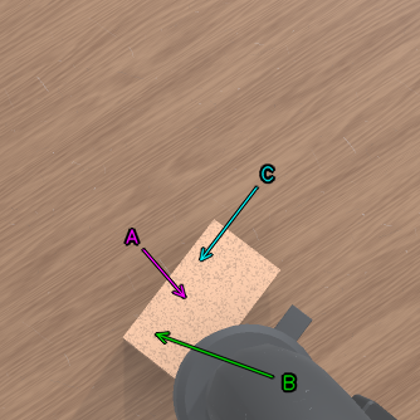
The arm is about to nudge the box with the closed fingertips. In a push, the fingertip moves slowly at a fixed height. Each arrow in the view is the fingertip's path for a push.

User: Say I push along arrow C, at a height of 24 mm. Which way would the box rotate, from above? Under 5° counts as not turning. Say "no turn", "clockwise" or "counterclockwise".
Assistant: counterclockwise
